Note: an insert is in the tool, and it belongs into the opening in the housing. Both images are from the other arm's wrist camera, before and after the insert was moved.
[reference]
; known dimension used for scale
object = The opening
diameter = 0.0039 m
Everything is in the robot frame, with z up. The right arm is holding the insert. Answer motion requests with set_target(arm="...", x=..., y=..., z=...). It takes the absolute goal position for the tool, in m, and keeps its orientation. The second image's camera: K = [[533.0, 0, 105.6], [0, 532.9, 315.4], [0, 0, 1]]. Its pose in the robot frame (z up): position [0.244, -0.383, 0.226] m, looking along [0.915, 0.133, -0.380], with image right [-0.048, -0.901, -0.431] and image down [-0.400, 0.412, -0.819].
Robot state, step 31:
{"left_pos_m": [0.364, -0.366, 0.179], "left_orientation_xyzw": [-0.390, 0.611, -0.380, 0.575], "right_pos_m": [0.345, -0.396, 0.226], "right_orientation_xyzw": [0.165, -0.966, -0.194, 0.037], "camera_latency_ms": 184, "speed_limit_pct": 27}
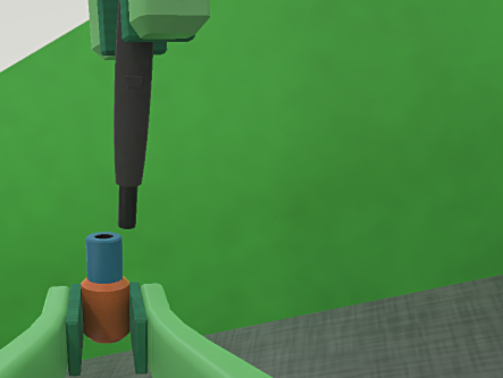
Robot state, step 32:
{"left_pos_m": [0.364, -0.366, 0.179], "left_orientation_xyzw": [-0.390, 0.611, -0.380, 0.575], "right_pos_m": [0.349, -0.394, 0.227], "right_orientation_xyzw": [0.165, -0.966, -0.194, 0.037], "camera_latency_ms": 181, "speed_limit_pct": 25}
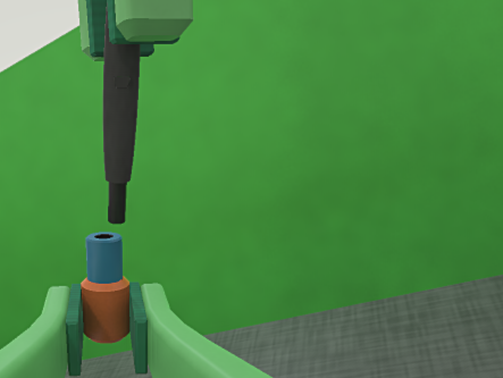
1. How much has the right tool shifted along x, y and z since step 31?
[0.004, 0.002, 0.001]
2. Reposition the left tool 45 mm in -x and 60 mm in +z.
set_target(arm="left", x=0.319, y=-0.366, z=0.239)
